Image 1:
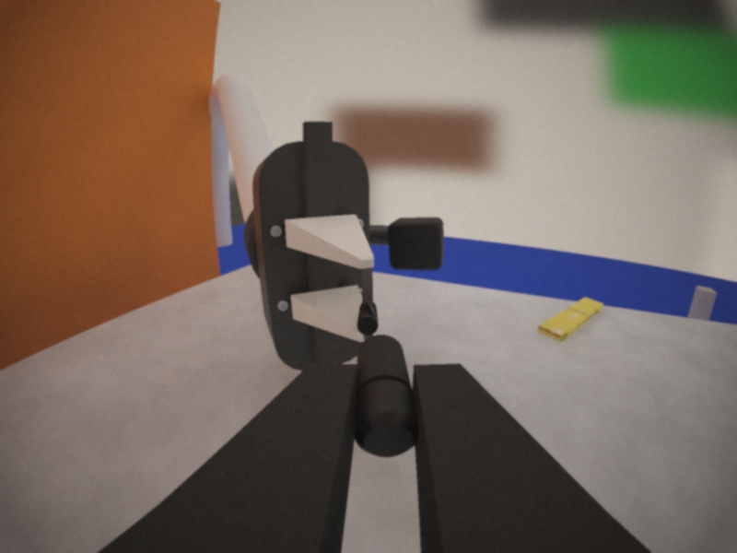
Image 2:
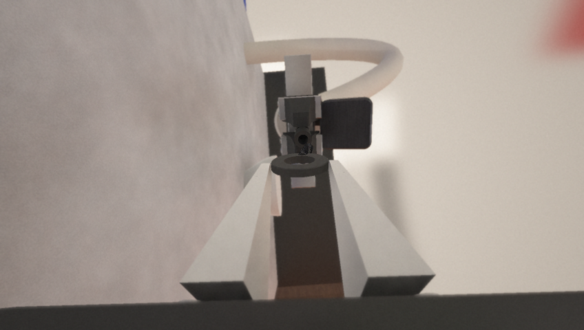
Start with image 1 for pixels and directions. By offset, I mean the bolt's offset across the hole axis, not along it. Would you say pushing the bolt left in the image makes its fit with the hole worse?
Yes
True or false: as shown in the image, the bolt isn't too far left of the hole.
False
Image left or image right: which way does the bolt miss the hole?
Image left
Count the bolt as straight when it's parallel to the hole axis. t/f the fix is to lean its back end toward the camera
true
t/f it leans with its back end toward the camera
false
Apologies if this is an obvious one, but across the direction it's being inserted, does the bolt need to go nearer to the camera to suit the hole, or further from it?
further
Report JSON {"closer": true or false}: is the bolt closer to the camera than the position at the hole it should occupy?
{"closer": true}
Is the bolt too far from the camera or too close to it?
Too close to the camera, by 2.4 mm.
